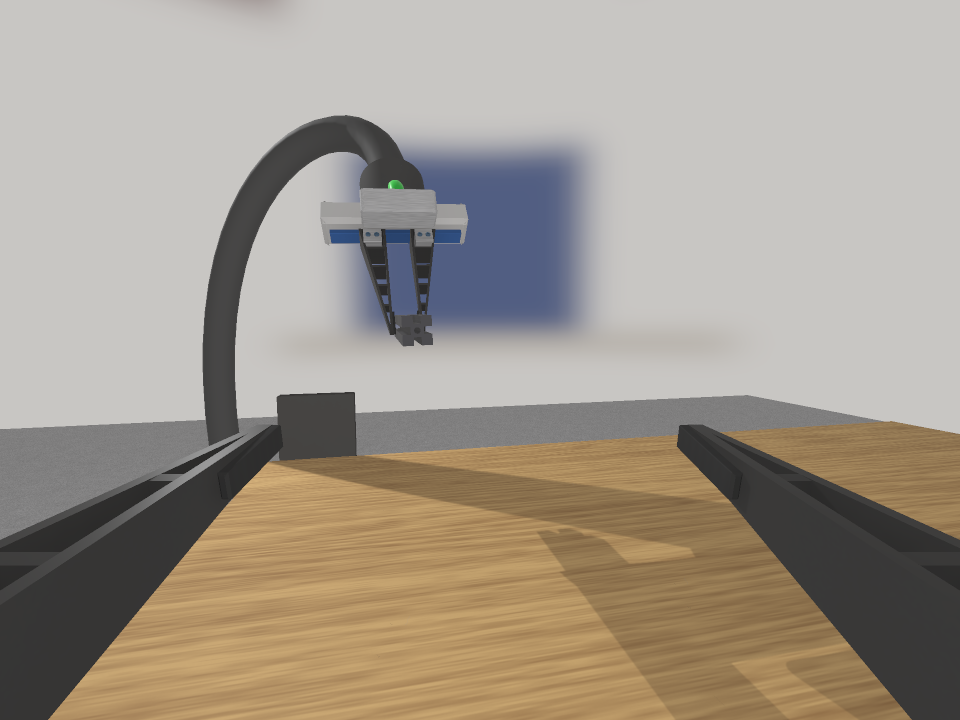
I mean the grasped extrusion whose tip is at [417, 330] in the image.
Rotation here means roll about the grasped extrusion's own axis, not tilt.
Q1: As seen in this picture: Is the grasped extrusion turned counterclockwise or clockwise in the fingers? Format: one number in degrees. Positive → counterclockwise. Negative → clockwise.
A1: 0

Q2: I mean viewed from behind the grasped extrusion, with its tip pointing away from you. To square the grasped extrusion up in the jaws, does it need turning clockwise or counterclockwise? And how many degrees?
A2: 0°
